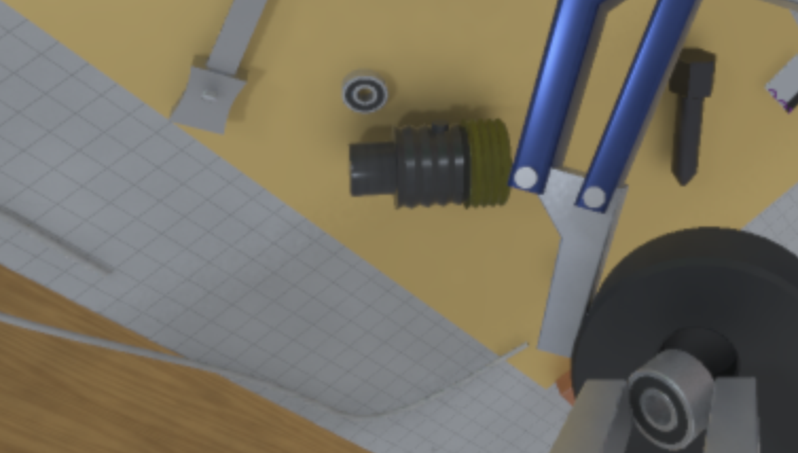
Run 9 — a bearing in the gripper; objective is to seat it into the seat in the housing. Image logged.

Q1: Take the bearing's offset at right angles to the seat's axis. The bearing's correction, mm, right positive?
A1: 1 mm

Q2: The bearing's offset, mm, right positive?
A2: -1 mm

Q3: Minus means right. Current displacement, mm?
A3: 1 mm

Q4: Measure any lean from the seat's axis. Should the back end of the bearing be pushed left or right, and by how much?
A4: Right, 29°

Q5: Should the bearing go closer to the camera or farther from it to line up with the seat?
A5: Farther

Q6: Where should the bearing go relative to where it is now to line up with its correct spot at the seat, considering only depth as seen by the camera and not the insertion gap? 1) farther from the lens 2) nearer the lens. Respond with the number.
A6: 1

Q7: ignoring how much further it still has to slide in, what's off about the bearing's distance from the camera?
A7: it's too close
